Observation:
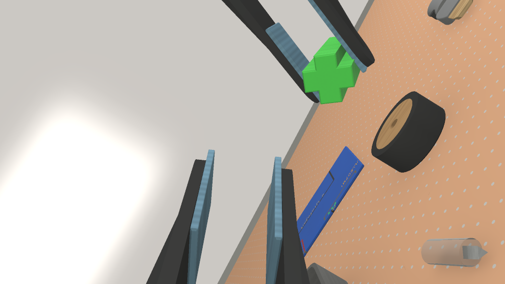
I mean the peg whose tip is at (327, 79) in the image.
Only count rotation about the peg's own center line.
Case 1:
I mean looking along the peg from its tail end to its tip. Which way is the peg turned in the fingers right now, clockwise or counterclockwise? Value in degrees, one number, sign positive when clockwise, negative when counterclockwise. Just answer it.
-29
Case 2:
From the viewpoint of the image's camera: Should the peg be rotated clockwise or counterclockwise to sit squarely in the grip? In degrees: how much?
29° counterclockwise
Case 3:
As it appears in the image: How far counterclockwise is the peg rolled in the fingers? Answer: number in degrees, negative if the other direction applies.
-29
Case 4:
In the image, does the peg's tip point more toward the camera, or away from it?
Toward
